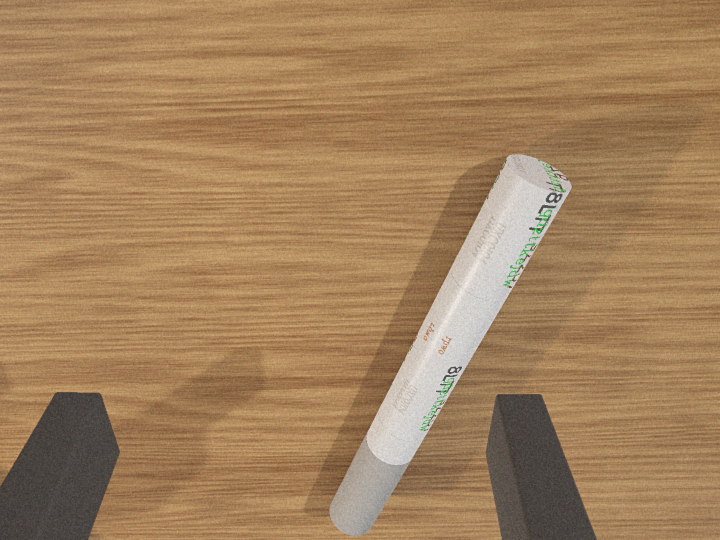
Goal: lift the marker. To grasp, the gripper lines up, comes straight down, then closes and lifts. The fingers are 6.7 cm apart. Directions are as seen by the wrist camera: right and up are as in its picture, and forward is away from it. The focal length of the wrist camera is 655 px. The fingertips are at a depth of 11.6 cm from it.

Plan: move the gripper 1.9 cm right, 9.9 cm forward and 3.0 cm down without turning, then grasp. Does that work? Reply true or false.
true

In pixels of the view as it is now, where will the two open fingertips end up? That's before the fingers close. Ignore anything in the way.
(282, 444) and (487, 444)

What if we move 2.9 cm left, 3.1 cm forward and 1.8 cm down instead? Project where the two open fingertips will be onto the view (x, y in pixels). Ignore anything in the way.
(35, 472) and (334, 473)

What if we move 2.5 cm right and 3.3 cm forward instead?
(277, 390) and (572, 391)

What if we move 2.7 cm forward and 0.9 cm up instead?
(158, 354) and (465, 355)

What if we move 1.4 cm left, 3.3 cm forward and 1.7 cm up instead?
(107, 315) and (401, 316)
